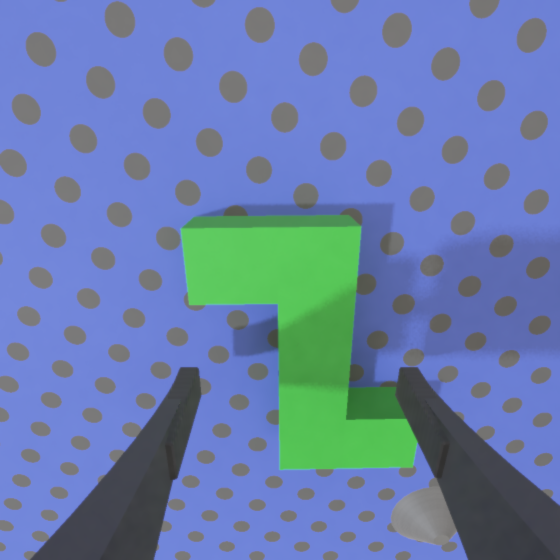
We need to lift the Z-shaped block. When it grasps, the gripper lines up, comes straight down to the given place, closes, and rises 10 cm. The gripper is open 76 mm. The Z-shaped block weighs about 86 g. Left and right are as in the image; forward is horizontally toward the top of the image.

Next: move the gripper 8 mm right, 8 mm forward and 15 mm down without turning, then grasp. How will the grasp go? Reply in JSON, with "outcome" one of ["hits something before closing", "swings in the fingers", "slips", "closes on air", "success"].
{"outcome": "success"}

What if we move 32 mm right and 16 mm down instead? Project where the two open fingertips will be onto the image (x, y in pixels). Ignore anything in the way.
(282, 357) and (457, 356)
